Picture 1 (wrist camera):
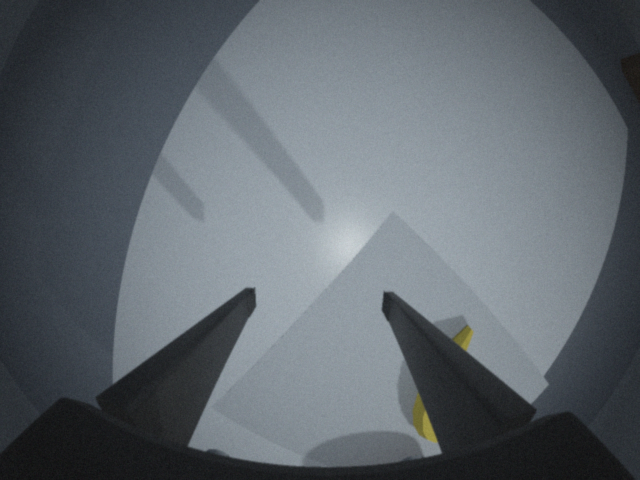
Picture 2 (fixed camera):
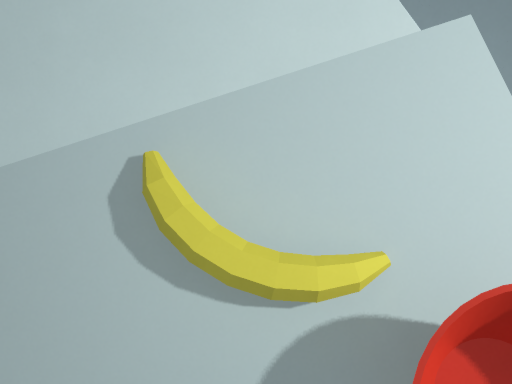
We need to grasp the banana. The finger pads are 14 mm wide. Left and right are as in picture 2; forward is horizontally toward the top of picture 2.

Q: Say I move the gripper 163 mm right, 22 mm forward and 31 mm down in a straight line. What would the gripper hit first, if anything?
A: The banana
